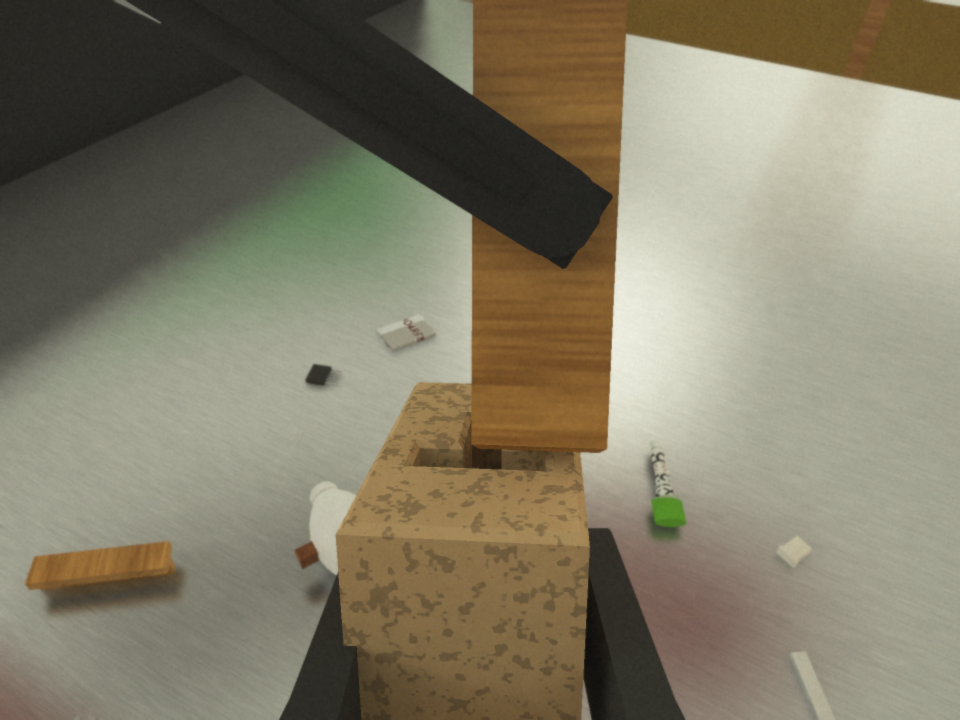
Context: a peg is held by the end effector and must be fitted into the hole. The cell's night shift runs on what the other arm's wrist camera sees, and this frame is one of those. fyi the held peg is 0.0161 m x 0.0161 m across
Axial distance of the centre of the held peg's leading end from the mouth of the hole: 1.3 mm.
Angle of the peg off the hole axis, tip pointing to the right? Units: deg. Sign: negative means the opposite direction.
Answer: 0

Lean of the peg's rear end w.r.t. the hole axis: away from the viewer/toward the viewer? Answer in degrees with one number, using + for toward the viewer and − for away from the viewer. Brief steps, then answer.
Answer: If it were straight, the peg would be seen about 66° from end-on
It's seen about 72° from end-on
Its rear end leans 72 - 66 = 6° away from the viewer, so its tip points toward the viewer
Answer: -6

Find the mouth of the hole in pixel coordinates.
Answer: (483, 438)

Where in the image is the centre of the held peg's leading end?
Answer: (539, 432)

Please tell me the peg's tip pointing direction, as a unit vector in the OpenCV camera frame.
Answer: [-0.01, 0.98, 0.20]

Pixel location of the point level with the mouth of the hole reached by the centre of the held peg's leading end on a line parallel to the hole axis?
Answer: (539, 441)

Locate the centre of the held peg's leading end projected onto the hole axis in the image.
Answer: (483, 429)
